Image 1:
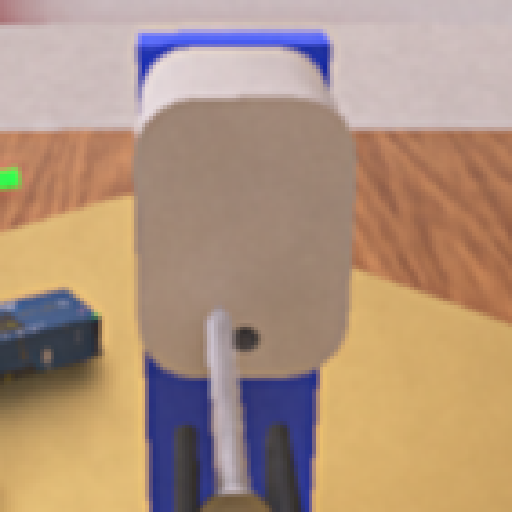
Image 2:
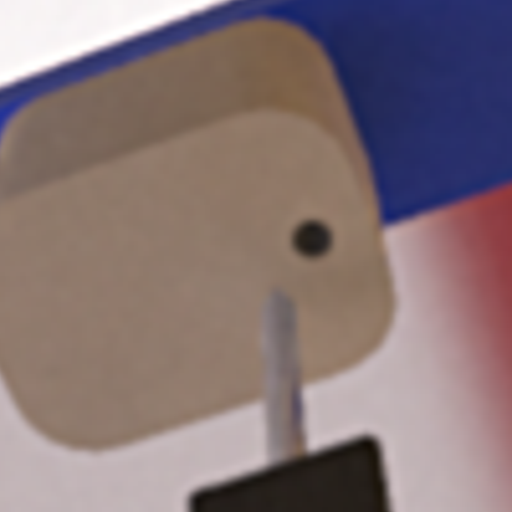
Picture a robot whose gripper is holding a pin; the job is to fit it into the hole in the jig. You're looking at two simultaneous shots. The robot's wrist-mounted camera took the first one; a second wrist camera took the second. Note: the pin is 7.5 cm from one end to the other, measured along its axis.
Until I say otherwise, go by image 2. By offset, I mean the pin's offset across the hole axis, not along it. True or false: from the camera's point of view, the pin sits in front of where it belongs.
False
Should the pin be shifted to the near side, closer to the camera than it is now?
Yes
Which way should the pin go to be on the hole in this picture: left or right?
right
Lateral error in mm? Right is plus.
-5.8 mm
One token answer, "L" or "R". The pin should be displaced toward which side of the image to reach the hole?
R
